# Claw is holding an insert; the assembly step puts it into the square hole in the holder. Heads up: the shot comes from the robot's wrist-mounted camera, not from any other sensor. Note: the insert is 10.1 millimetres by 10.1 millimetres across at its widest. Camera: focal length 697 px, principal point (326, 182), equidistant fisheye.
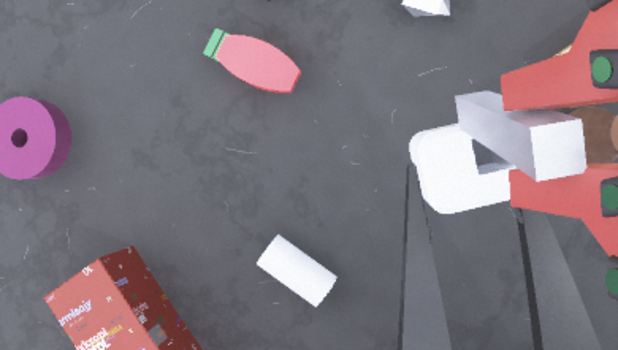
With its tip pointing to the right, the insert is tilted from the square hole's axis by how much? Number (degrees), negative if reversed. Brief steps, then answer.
Tip at (473, 109)
50 mm back along its center line: (515, 129)
If it were straight, that would be at (509, 103)
The difference has a component of 6.3 px to the right
At about 4.2 px/mm, that's 6.3 / 4.2 = 1.5 mm
Its back end leans asin(1.5 / 50) = 2° that way, so its tip points to the left
Answer: -2
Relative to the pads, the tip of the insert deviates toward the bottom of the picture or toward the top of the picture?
Up
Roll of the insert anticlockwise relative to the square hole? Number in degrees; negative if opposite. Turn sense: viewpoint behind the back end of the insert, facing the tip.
-3
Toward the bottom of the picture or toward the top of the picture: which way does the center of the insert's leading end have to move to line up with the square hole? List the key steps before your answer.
Tip at (473, 109), square hole at (492, 153)
Gap along the axis ≈ 6.9 mm
Pushed straight in, it lands at (470, 110)
Its miss has a component of 42.5 px toward the top of the picture
Scale that way ≈ 3.22 px/mm
Offset = 42.5 / 3.22 = 13.2 mm
Answer: Down
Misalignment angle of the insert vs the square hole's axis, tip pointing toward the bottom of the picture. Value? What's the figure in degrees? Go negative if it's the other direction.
-7
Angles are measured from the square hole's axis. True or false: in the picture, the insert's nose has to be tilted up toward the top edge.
False
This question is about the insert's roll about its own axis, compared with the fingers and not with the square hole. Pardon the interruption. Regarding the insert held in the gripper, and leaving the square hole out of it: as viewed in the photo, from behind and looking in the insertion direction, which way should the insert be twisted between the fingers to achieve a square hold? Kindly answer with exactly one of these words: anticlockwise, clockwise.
clockwise
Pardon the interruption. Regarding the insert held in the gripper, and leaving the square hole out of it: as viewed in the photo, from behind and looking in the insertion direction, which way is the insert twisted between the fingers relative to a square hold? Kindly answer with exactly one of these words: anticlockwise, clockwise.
anticlockwise
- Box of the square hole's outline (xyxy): [470, 131, 513, 175]
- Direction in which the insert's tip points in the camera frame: [0.02, -0.19, 0.98]
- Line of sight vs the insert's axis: 12°
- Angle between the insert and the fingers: 30°
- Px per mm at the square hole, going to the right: 3.1
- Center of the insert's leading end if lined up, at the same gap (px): (496, 154)
